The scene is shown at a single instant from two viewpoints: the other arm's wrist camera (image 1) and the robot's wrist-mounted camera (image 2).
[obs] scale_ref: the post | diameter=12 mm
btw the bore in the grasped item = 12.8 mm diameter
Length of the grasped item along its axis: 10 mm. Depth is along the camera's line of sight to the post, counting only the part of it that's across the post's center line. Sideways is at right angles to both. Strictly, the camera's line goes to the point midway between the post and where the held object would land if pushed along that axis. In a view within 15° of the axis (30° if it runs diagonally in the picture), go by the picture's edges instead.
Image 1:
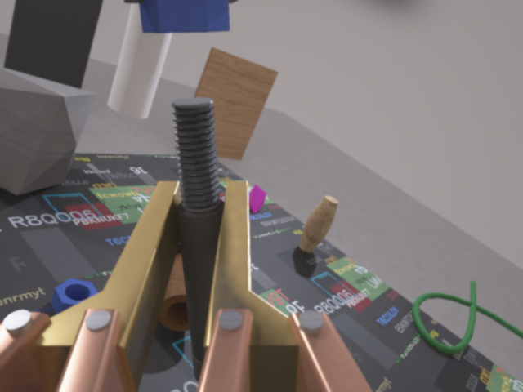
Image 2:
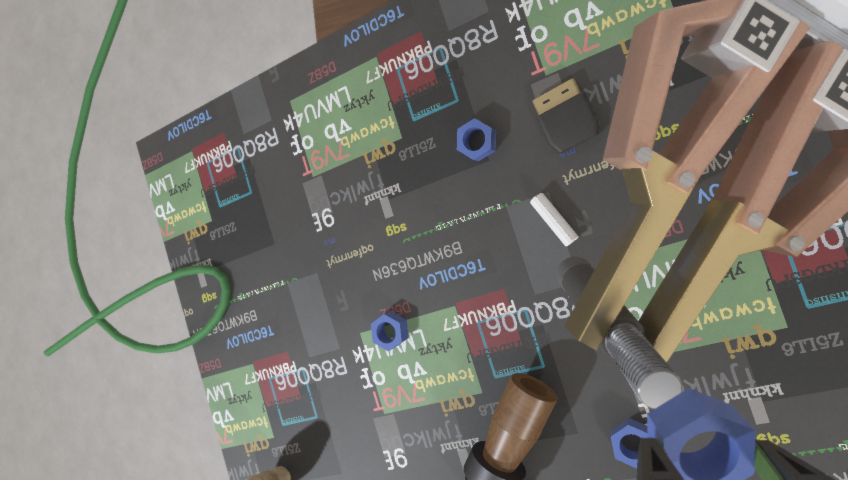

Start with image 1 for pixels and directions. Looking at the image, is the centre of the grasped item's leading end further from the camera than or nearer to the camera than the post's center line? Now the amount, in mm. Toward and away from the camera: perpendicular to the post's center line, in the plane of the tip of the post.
0.0 mm

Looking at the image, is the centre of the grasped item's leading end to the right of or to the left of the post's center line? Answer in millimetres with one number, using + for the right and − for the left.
0.0

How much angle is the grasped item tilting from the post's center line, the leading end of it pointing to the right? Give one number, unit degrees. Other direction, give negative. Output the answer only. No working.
0
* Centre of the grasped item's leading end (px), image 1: [186, 32]
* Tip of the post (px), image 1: [192, 100]
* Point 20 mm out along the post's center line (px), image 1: [185, 21]
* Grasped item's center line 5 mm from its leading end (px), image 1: [184, 10]
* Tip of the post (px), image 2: [660, 390]
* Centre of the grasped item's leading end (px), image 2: [688, 429]
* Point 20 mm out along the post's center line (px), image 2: [693, 435]
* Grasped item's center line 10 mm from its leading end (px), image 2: [708, 456]
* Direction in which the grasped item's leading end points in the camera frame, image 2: [0.03, -0.26, 0.97]
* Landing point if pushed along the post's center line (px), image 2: [660, 390]
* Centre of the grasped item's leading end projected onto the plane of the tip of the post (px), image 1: [192, 100]
